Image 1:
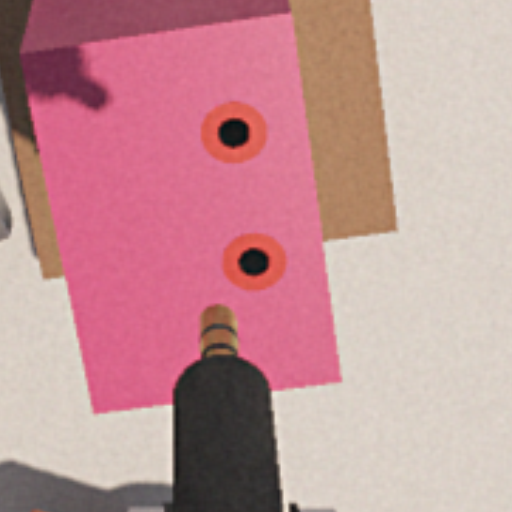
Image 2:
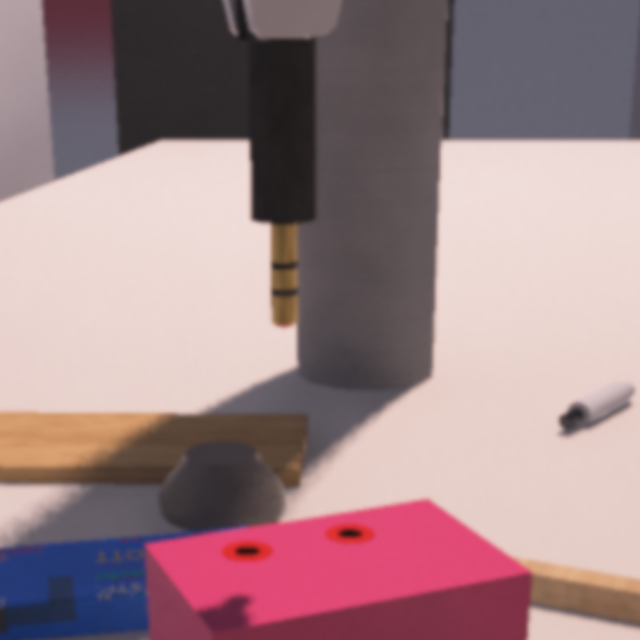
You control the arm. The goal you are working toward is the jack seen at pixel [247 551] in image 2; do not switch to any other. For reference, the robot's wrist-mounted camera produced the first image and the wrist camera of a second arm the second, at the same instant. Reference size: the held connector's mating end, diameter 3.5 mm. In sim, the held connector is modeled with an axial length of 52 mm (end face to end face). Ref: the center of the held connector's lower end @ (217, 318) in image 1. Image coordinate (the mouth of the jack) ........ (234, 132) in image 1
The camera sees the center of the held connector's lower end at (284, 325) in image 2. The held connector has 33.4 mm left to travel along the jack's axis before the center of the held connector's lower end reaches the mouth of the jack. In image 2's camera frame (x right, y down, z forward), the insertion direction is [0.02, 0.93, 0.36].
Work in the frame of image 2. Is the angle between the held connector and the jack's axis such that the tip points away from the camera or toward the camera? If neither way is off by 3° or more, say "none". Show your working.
If it were straight, the held connector would be seen about 76° from end-on
It's seen about 76° from end-on
Its rear end leans 76 - 76 = 0°
Answer: none
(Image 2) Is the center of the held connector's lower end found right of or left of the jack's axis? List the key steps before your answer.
Tip at (284, 325), jack at (247, 551)
Gap along the axis ≈ 33.4 mm
Pushed straight in, it lands at (286, 555)
Its miss has a component of 38.7 px right
Scale that way ≈ 6.99 px/mm
Offset = 38.7 / 6.99 = 5.5 mm
Answer: Right
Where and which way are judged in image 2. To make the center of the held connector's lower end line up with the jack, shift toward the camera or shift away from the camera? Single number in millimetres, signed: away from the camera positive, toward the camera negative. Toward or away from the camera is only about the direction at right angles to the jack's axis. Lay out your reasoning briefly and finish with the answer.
Image 2: tip at (284, 325), jack at (247, 551)
Image 1: tip at (217, 318), jack at (234, 132)
Let g be the gap along the axis, d the offset away from image 2's camera, and s the offset to the right in image 2
s ≈ 5.5 mm
In image 2 it looks 29.9 mm out along the axis: 0.91 g + 0.41 d - 0.01 s = 29.9
In image 1 it looks -3.1 mm across the axis (right is positive): 0.95 d - 0.31 s = -3.1
Solving: g = 33.6 mm, d = -1.5 mm
Answer: +1.5
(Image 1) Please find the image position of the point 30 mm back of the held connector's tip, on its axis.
(228, 507)
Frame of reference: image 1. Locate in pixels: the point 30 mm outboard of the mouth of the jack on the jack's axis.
(245, 253)
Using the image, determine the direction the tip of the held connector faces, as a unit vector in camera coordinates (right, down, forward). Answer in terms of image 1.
[0.03, -0.37, 0.93]
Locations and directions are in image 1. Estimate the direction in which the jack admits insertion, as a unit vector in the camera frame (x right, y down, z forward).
[0.03, -0.37, 0.93]
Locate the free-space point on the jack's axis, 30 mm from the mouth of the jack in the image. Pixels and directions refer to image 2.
(243, 348)
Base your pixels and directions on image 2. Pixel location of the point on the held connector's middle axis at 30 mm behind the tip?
(282, 89)
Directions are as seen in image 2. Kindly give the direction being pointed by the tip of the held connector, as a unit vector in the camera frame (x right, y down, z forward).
[0.02, 0.93, 0.36]
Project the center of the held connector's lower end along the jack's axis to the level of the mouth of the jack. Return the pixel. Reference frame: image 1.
(210, 174)
